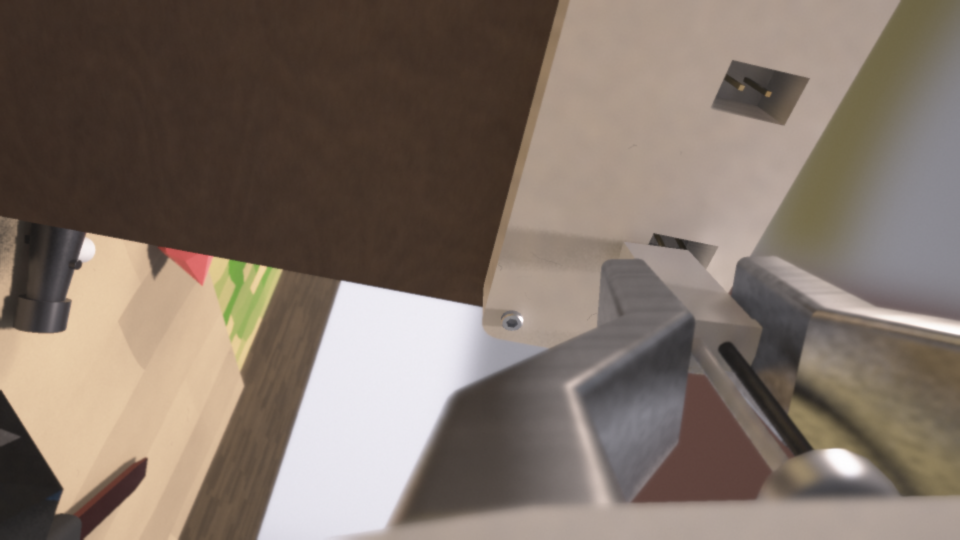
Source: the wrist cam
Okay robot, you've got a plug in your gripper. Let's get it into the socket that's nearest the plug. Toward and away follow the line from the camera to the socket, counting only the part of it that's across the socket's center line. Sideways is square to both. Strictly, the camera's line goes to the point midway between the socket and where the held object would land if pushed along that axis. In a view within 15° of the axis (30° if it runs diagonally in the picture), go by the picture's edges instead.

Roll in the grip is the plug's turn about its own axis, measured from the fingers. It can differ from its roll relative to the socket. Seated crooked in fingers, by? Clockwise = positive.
+9°
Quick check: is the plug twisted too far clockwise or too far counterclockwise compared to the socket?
counterclockwise
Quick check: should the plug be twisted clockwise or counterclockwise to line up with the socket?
clockwise
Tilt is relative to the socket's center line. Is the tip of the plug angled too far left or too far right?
Too far left
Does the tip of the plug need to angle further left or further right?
Further right
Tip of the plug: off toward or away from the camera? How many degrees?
Away, 5°
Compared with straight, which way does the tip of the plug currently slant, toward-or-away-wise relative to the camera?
Away from the camera
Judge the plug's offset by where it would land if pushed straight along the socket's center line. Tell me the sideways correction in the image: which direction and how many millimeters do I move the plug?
Right, 4.6 mm
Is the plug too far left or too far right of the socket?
left
